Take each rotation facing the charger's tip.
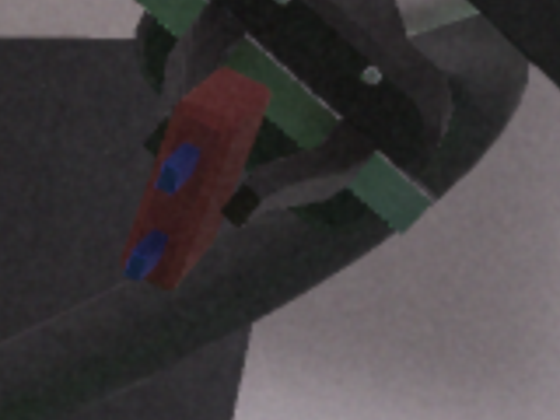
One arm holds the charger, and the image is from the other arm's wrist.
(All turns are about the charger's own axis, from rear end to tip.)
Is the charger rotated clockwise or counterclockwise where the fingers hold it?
counterclockwise
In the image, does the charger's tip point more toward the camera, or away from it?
toward
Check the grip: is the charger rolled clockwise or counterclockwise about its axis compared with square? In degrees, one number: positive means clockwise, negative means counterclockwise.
-17
